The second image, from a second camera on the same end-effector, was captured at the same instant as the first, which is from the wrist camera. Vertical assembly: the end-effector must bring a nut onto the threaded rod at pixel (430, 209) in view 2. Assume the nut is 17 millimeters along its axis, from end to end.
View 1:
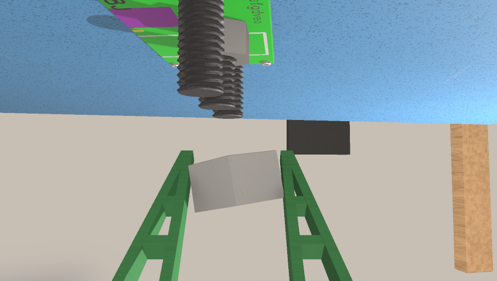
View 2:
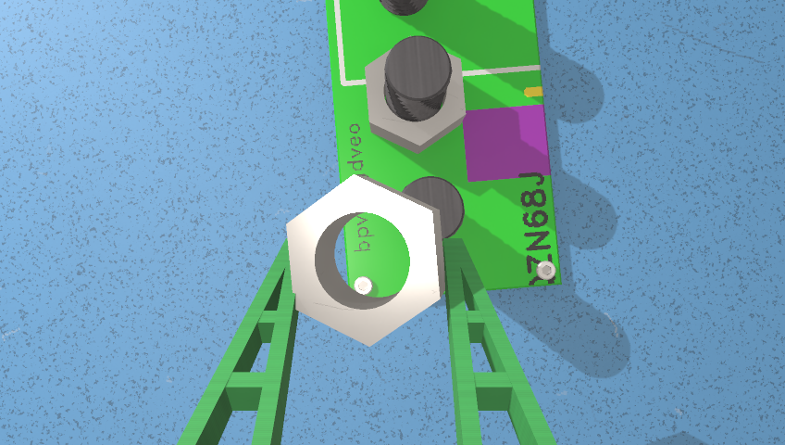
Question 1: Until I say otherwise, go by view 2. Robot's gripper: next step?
Swing the nut's tail end 9 degrees right and 5 degrees up in the image, pivoting on its leading end. Move the nut 15 mm right and 13 mm up in the image. Then slide it straight on.
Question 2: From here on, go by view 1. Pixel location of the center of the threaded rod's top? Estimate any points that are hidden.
(200, 93)
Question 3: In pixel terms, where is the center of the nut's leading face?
(235, 159)
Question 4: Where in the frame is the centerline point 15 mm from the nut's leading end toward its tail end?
(241, 199)
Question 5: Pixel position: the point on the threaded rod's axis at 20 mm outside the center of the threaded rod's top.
(200, 141)
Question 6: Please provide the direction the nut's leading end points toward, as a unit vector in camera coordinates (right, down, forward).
[-0.16, -0.98, 0.15]
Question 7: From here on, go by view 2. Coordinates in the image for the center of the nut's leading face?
(376, 254)
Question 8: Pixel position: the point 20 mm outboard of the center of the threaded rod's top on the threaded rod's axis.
(435, 203)
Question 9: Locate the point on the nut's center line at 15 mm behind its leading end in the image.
(363, 260)
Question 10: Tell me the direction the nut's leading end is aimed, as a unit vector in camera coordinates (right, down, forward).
[0.16, -0.03, 0.99]
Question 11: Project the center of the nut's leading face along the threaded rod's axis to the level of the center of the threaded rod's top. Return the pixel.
(379, 254)
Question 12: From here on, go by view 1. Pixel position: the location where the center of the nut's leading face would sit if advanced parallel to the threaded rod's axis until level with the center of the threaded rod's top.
(235, 87)
